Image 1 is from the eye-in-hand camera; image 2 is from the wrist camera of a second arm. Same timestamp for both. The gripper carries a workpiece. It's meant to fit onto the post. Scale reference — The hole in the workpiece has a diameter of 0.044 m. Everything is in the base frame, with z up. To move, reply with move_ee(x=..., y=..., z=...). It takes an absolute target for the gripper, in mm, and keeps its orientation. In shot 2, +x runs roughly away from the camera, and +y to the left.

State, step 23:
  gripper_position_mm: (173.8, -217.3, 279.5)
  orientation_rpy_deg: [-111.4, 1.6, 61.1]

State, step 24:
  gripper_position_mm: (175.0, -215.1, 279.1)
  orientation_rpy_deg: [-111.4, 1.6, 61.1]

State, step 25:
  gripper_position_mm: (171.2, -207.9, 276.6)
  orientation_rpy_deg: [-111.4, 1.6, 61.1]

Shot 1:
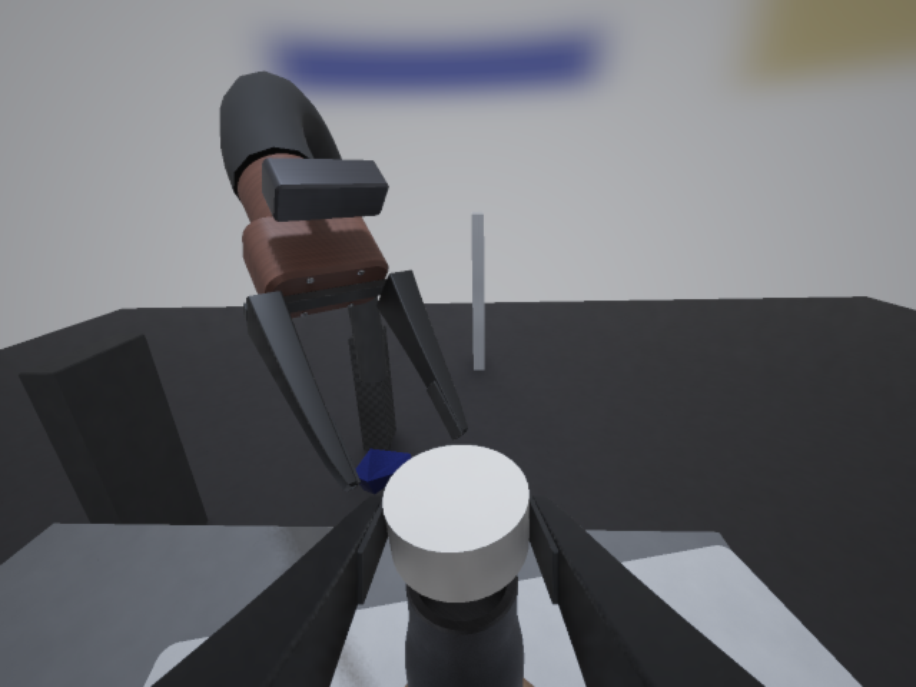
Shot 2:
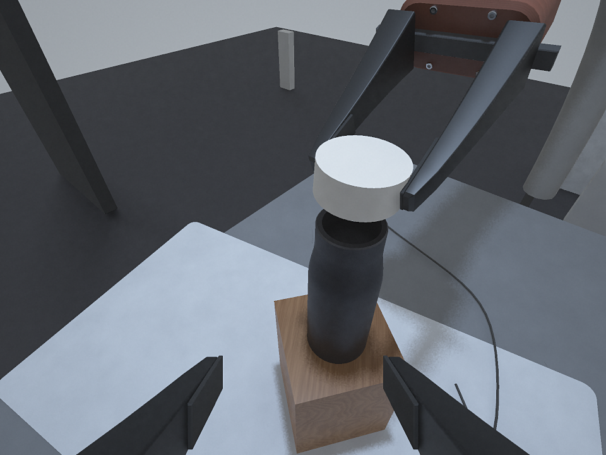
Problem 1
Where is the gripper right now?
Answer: (171.2, -207.9, 276.6)
